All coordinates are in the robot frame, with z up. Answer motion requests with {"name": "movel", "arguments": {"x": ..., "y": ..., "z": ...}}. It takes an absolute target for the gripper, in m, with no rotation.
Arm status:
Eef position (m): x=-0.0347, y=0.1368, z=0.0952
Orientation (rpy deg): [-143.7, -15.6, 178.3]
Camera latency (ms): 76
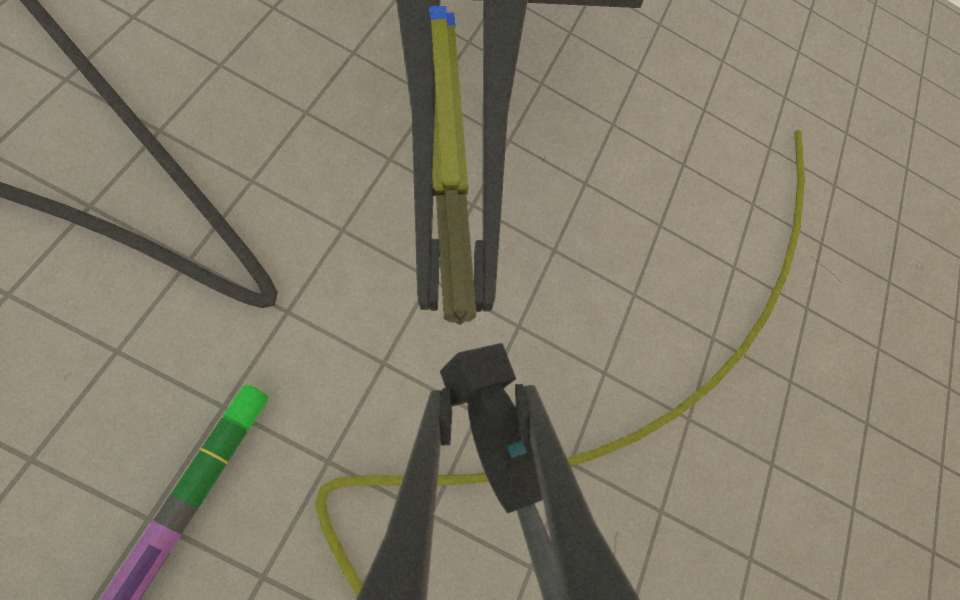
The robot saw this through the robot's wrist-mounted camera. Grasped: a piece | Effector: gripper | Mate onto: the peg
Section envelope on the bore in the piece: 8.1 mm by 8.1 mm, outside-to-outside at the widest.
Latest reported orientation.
[-143.7, -15.6, 178.3]
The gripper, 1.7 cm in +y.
{"name": "movel", "arguments": {"x": -0.0347, "y": 0.1538, "z": 0.0952}}
